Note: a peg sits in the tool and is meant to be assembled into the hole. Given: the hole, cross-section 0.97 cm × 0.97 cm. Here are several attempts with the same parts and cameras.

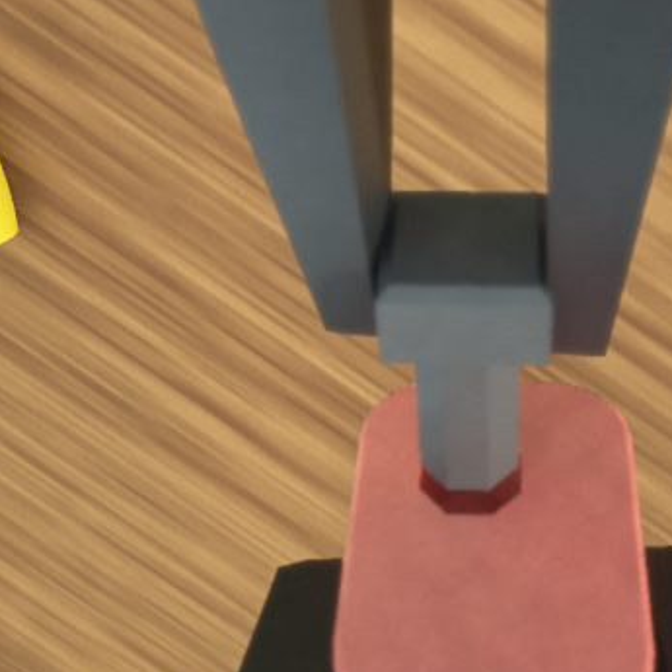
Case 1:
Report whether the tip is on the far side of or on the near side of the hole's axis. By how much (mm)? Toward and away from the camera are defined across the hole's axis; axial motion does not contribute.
0 mm
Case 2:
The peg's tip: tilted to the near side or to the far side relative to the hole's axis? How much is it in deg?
0°
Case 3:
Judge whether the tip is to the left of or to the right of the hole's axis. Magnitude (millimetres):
0 mm
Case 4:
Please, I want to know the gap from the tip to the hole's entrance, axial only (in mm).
3 mm

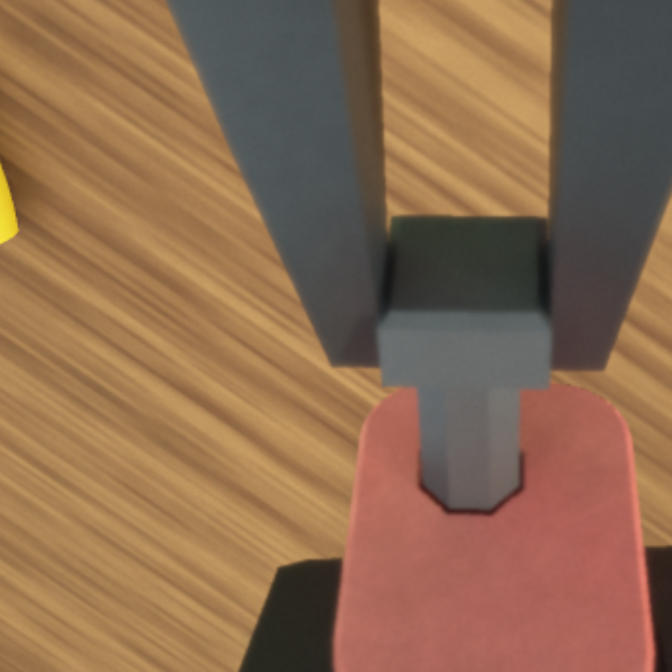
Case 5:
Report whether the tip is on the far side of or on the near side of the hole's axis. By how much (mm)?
0 mm
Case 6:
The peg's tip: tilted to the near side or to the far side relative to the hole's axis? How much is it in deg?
0°
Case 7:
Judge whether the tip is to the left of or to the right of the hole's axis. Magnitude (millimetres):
0 mm
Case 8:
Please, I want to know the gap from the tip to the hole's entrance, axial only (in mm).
0 mm

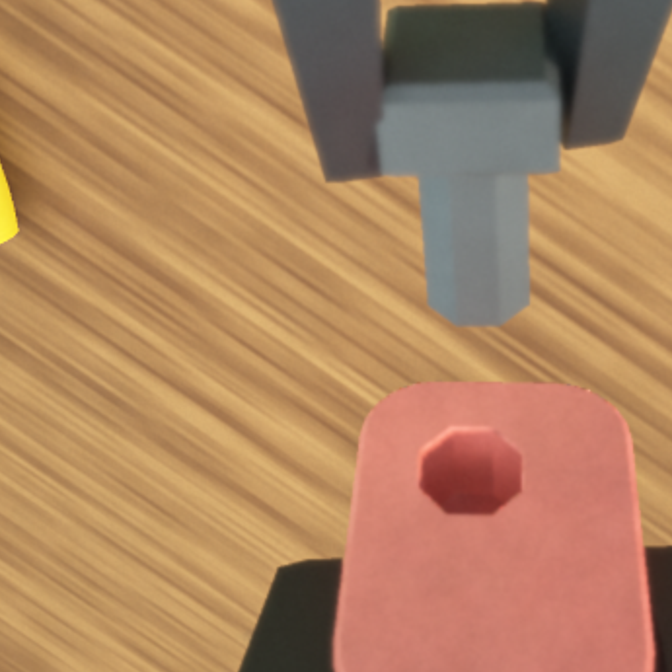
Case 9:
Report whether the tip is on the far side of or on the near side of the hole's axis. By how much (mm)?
far side, 5 mm
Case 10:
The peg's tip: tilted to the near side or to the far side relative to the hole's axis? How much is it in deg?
0°
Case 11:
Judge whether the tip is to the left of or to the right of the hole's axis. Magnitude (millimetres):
right, 1 mm
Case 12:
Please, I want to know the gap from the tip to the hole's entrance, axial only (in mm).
18 mm

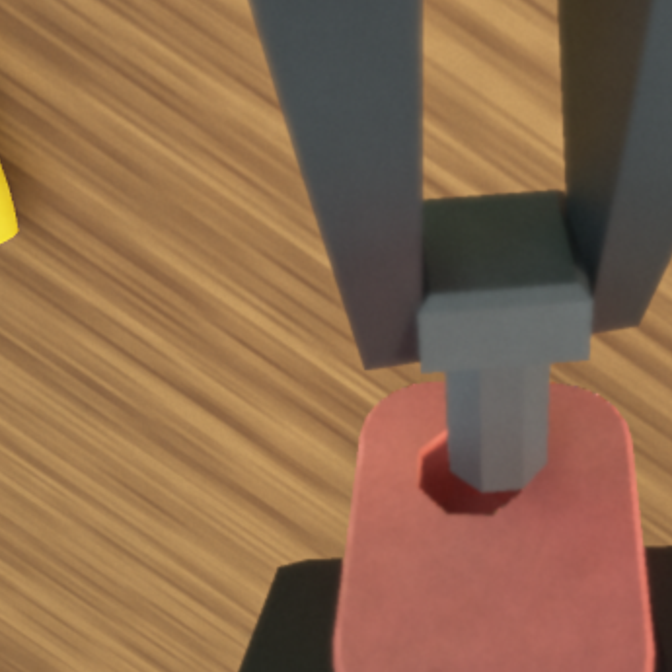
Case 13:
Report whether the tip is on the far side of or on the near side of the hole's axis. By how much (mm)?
0 mm
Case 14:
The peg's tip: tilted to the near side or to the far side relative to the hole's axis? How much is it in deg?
0°
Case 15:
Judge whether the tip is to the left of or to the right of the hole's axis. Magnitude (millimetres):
right, 2 mm
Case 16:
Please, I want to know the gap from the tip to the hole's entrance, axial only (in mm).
2 mm

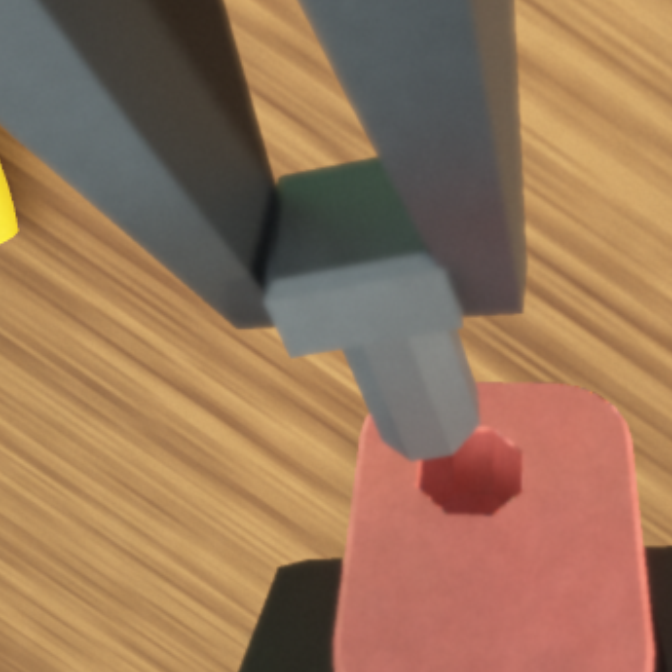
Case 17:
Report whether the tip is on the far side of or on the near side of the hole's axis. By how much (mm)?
near side, 1 mm
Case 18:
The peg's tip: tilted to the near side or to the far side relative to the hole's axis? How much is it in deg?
far side, 4°
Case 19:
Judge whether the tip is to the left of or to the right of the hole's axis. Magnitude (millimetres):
left, 4 mm
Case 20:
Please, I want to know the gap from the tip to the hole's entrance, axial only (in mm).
9 mm

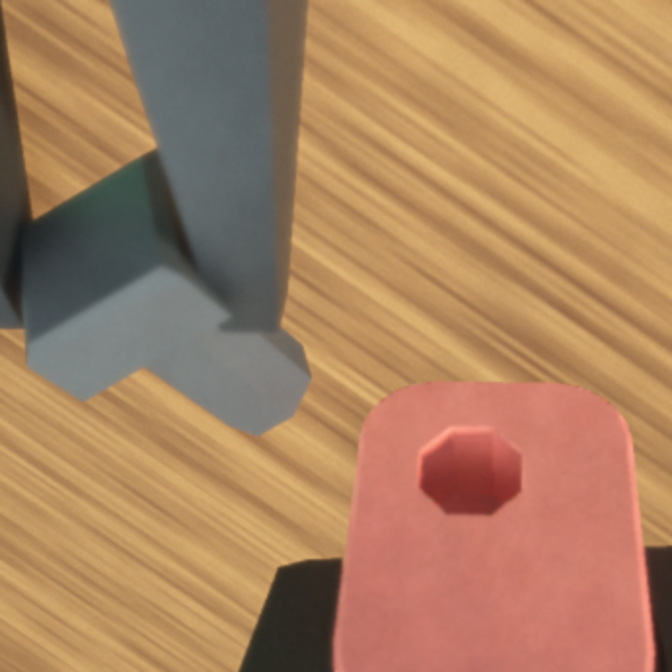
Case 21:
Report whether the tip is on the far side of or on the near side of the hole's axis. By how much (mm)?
far side, 4 mm
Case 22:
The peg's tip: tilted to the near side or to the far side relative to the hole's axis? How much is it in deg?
far side, 13°
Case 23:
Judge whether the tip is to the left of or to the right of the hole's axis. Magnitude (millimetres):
left, 18 mm
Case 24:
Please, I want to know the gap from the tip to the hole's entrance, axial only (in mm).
10 mm

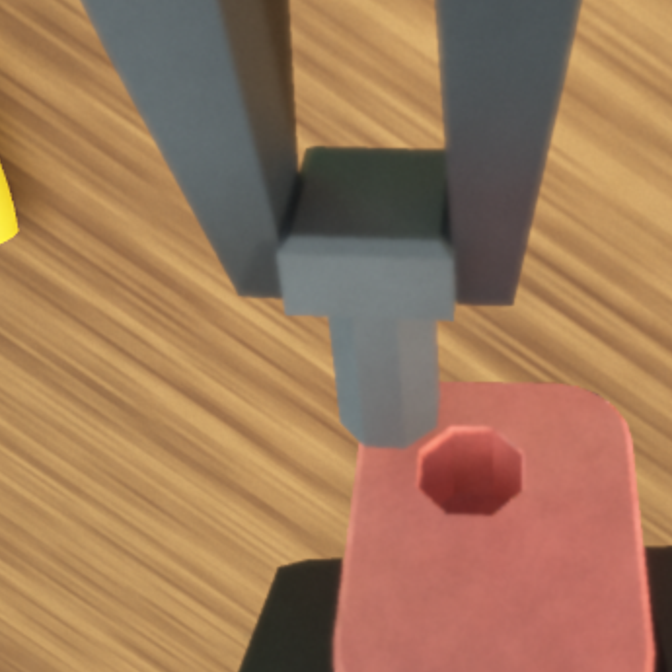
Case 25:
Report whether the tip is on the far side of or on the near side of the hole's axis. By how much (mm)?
far side, 3 mm
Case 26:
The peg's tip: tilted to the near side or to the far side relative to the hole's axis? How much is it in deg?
0°
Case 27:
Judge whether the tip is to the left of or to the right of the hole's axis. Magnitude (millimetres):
left, 7 mm
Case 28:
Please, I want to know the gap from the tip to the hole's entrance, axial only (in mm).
6 mm

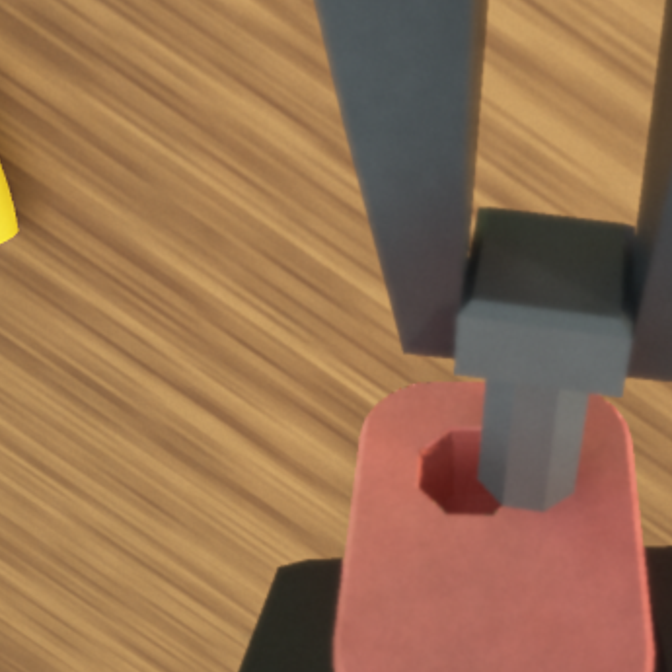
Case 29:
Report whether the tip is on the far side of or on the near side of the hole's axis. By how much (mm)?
0 mm
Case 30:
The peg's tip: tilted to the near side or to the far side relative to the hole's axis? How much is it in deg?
near side, 1°
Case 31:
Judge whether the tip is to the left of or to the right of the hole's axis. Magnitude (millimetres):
right, 5 mm
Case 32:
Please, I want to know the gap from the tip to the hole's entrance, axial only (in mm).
0 mm
